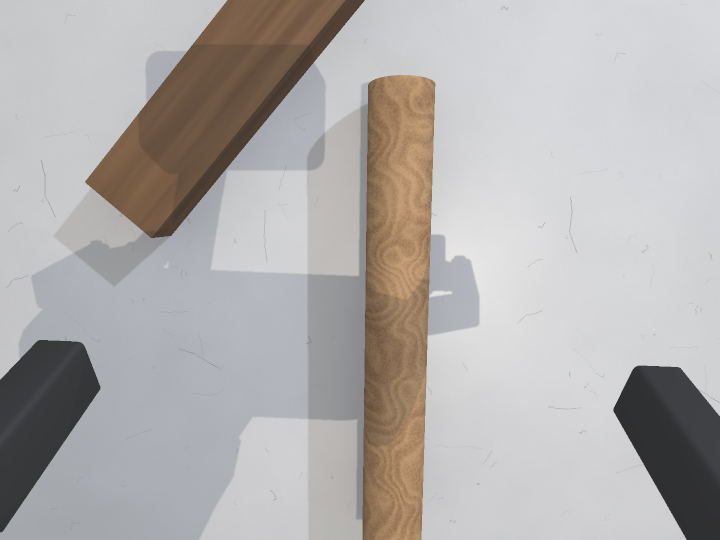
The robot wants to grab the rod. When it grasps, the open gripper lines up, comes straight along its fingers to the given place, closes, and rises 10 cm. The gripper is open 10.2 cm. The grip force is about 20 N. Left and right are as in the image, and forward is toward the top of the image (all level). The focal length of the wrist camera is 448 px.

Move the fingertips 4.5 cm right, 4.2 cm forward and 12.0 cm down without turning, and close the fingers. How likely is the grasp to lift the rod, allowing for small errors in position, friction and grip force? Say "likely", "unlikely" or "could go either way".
likely

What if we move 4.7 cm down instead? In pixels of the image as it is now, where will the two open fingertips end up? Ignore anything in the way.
(189, 313) and (530, 327)

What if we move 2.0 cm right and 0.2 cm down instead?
(198, 363) and (717, 385)

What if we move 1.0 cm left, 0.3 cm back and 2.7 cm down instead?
(119, 341) and (521, 358)
